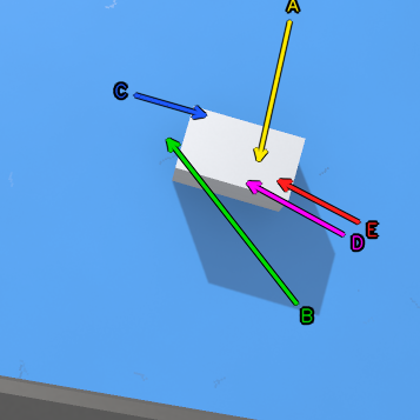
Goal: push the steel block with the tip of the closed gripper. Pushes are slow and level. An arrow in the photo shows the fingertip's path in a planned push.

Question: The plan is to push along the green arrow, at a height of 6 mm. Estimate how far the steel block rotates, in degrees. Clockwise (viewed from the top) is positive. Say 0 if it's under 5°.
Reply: 25
